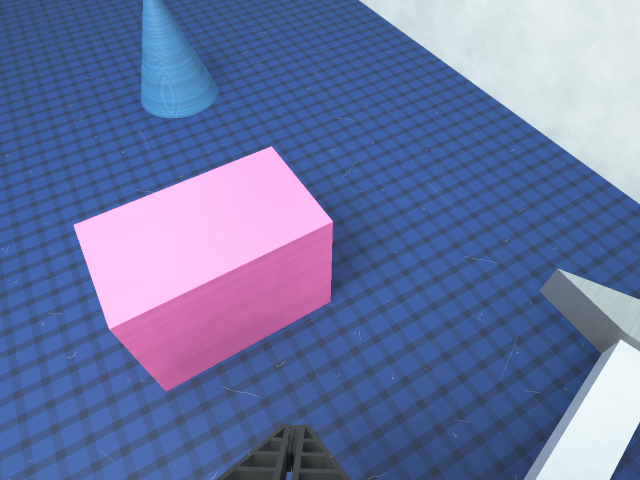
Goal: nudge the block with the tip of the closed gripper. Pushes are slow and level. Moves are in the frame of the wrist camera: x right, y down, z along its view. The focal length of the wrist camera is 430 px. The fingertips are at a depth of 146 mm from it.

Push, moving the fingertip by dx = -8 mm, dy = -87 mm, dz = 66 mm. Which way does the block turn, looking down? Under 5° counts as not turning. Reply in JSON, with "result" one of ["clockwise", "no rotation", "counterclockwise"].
{"result": "counterclockwise"}

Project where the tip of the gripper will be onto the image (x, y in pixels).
(285, 195)

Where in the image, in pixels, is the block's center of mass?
(219, 268)

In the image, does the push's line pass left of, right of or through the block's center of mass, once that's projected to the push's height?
Right of it

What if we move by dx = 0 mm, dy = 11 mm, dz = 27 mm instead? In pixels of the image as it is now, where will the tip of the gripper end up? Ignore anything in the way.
(299, 430)

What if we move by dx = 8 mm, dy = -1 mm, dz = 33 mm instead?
(320, 394)

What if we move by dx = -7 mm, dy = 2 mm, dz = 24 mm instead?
(282, 410)
